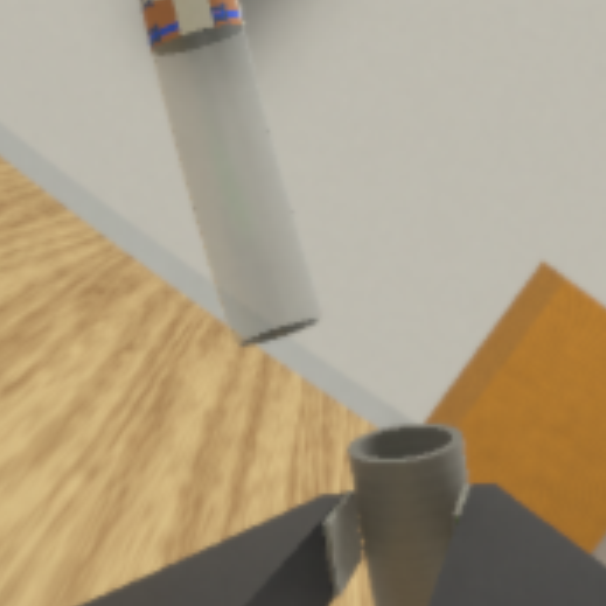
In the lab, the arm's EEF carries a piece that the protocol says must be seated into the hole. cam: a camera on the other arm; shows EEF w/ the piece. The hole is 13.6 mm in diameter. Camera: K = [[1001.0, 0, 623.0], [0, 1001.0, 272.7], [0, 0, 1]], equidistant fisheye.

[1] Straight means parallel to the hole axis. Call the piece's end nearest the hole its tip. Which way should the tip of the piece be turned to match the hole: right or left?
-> Left
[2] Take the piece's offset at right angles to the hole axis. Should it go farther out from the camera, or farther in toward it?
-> Farther out from the camera, 12.0 mm.
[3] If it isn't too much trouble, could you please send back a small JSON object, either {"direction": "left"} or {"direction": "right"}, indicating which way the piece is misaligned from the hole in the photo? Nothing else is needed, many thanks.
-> {"direction": "left"}
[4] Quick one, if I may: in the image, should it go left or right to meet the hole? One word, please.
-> right
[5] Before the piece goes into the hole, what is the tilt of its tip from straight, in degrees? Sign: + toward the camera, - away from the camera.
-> +4.1°
